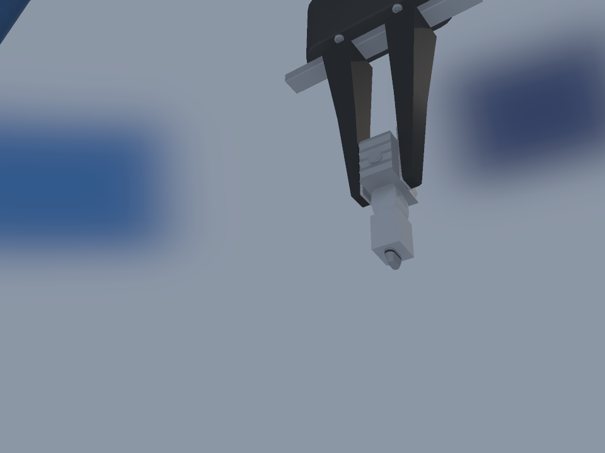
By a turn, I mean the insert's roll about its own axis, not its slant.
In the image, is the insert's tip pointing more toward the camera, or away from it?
toward

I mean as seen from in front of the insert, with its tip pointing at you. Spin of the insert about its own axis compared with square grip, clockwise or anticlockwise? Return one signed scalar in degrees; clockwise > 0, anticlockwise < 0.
3

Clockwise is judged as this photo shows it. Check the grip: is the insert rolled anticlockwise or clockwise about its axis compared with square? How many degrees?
clockwise, 3 deg
